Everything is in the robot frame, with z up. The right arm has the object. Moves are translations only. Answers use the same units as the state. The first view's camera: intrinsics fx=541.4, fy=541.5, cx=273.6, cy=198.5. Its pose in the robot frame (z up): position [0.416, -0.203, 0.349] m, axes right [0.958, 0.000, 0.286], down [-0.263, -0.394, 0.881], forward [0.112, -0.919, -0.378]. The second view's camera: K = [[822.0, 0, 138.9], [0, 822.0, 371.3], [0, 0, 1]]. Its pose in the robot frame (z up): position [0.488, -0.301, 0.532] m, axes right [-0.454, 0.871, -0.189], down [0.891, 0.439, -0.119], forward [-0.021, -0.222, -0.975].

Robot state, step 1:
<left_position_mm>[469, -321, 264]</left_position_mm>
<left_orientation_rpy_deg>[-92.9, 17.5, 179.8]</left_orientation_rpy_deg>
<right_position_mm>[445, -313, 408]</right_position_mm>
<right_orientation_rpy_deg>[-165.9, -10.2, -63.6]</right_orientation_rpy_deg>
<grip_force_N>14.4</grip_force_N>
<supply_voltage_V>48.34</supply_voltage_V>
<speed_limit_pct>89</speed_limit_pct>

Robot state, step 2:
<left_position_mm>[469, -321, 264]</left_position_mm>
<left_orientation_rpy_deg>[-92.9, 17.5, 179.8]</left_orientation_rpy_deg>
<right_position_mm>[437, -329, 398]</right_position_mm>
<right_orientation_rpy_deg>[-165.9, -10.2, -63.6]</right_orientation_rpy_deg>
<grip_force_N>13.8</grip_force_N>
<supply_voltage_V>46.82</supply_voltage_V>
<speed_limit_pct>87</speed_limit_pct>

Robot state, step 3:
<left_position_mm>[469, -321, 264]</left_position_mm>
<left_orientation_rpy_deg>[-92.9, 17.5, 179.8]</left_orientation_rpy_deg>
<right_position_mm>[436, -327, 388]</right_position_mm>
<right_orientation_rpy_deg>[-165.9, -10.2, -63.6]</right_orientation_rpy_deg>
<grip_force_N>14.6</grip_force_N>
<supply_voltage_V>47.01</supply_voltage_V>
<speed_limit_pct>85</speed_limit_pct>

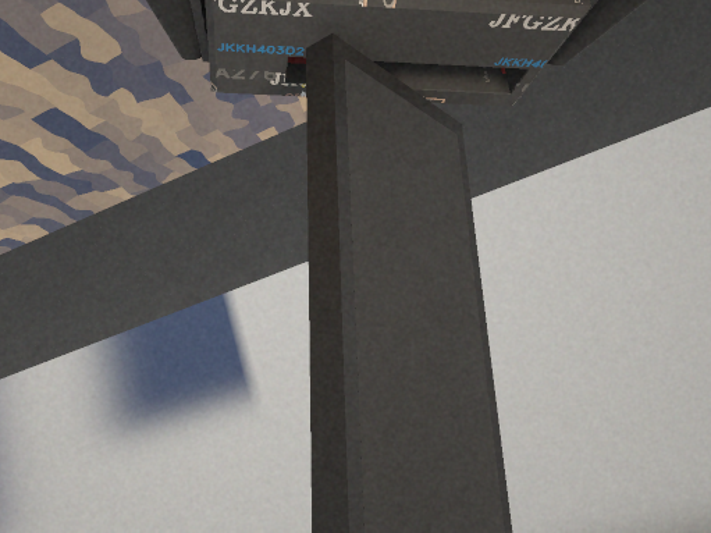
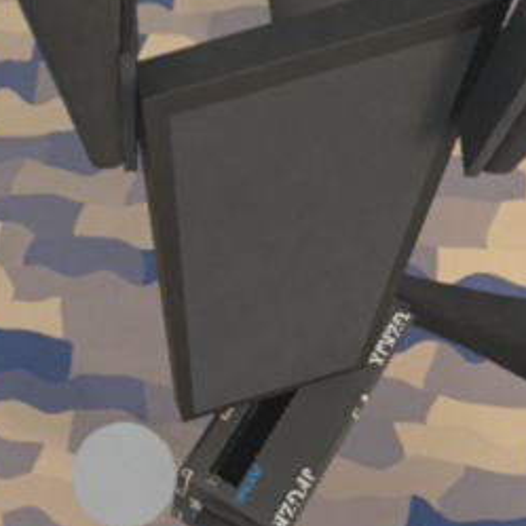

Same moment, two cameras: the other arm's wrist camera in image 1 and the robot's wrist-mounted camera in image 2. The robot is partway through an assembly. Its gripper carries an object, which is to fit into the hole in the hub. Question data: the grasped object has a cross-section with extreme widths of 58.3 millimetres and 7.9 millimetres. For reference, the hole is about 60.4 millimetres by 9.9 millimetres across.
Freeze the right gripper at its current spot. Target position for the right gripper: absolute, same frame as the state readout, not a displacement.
[436, -327, 388]
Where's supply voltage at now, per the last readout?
47.01 V
